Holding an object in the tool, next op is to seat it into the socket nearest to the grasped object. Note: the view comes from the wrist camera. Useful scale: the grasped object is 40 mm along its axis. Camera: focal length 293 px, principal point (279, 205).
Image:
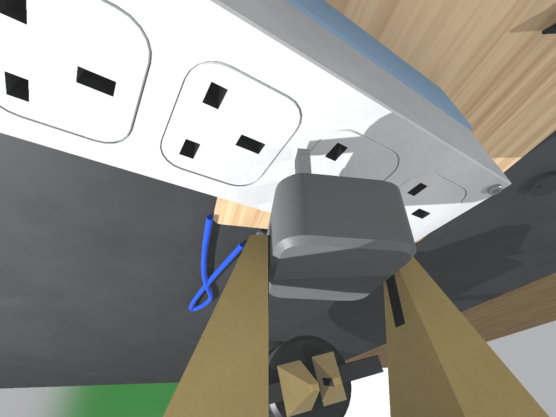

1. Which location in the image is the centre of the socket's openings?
(336, 179)

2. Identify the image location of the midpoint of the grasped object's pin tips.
(321, 177)

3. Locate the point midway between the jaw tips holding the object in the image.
(327, 242)

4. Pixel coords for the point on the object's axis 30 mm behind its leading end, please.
(327, 249)

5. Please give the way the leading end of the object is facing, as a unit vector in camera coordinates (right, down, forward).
[0.01, -0.82, 0.57]

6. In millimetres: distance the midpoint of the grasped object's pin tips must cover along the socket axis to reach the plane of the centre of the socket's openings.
2 mm

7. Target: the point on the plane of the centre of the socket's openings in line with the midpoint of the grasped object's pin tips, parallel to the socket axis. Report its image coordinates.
(320, 173)

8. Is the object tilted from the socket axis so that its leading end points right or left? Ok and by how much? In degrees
right, 7 degrees

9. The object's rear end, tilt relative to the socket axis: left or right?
left

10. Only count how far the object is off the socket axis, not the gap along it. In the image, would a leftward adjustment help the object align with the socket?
No

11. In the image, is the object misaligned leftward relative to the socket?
Yes

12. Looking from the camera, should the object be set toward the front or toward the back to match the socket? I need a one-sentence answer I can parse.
It should be set toward the back.

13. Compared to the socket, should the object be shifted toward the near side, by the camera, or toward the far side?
Toward the far side, 6 mm.

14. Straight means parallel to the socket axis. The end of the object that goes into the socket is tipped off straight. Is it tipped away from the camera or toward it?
toward

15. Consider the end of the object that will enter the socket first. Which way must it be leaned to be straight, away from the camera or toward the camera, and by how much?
Away from the camera, 2°

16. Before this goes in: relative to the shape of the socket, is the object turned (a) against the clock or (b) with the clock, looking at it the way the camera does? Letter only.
a
